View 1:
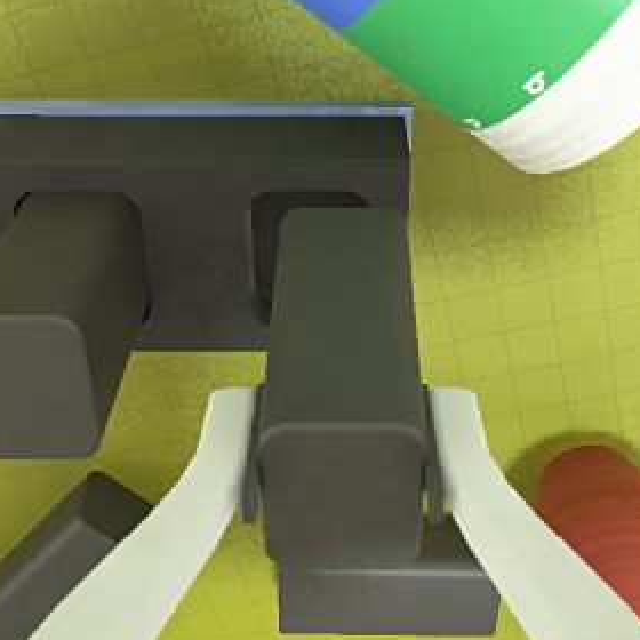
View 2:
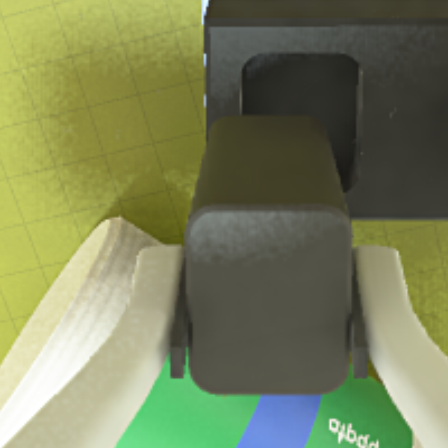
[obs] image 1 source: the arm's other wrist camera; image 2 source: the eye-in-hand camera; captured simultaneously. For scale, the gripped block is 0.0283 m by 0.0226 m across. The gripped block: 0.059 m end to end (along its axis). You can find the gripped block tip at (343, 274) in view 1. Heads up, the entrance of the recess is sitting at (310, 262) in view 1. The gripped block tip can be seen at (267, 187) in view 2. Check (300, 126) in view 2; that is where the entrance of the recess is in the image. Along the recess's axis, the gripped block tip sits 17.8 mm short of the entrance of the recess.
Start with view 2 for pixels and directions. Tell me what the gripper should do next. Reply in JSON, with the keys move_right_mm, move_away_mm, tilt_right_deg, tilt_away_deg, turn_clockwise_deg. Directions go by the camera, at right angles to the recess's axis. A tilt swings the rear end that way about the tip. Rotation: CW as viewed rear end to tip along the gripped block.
{"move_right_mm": 7.2, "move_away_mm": -6.1, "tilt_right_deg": 0, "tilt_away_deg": 5, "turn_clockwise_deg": 0}

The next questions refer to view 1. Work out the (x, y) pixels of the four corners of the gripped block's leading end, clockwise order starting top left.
(283, 209), (404, 209), (398, 333), (288, 333)

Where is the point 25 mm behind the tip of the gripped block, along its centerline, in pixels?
(343, 356)

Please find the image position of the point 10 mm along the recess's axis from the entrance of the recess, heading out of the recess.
(308, 285)

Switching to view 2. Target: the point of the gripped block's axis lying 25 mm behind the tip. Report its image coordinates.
(268, 227)

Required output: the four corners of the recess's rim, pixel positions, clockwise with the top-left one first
(238, 52), (364, 52), (358, 196), (240, 196)

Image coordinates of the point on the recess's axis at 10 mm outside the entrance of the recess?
(302, 141)

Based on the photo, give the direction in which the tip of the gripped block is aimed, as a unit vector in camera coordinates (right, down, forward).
[0.00, -0.33, 0.94]

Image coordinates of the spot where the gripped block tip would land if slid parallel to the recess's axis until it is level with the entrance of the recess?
(267, 156)

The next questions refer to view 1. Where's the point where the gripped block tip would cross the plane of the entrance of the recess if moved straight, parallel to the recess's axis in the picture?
(343, 233)
